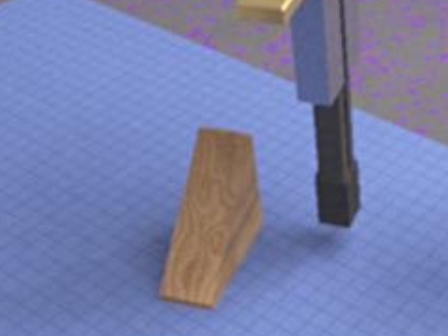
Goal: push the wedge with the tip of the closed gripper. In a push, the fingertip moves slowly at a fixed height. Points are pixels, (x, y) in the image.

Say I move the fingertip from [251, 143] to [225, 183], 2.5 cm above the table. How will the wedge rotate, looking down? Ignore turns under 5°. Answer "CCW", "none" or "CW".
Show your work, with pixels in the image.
In the image, it goes mostly down.
The center of mass is at [216, 217]. Projected to the push's height, it's at [214, 200].
The push's line passes through the center of mass.
Pushing down, through the center of mass, slides it with almost no turn.
Answer: none
